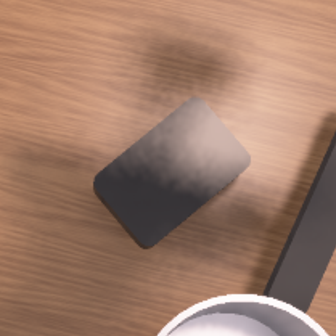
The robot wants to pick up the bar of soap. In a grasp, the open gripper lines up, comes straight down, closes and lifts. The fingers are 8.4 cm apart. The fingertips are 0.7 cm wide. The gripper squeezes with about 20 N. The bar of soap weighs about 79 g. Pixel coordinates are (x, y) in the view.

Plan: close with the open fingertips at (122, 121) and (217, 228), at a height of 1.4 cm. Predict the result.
It's held firmly, and lifts cleanly.
